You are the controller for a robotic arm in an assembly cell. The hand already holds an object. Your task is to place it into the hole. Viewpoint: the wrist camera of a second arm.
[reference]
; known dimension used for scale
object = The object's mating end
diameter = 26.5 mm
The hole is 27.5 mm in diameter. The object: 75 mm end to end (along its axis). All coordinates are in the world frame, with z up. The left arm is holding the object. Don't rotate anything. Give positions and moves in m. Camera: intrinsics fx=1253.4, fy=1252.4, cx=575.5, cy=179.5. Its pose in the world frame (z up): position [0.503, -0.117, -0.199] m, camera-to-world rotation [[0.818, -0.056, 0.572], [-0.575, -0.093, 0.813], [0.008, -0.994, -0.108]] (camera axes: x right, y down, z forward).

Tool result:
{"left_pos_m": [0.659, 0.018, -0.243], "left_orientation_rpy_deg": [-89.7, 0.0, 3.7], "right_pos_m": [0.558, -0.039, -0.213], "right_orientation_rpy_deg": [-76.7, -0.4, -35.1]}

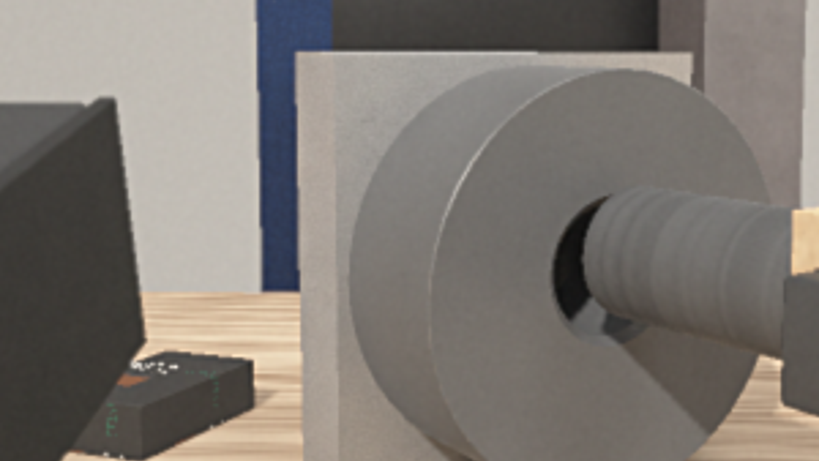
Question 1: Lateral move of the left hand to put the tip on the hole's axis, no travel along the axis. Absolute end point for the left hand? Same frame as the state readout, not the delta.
[0.659, 0.018, -0.248]
